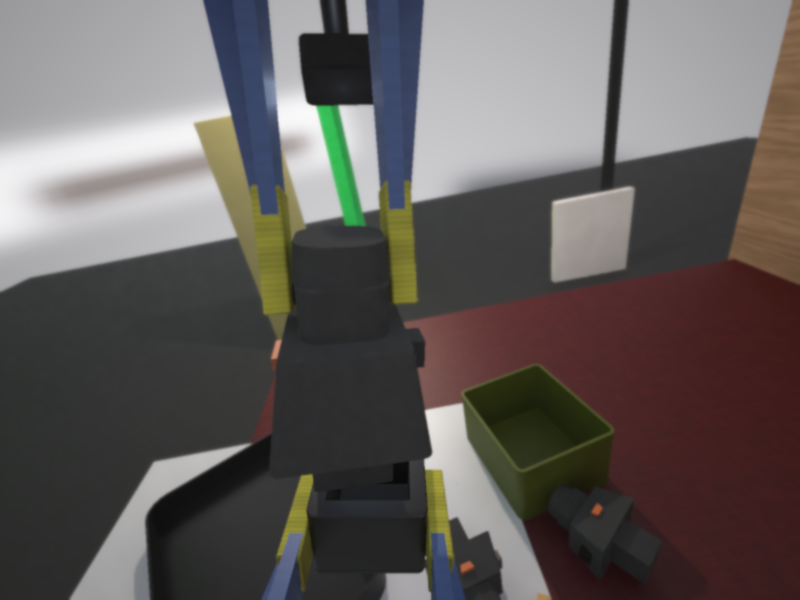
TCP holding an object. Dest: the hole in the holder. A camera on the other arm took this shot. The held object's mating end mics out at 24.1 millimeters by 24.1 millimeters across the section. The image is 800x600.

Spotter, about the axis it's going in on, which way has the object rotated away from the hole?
Counterclockwise
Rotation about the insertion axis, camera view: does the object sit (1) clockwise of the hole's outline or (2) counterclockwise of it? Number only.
2
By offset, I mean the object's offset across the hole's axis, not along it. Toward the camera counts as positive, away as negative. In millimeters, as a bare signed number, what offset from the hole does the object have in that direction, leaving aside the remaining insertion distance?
-1.3
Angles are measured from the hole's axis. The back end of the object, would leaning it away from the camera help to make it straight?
No
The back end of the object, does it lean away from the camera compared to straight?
Yes
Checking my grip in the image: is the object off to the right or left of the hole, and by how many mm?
Left, 6.1 mm
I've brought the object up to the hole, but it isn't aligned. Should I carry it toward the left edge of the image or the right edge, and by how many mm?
The right edge, 6.1 mm
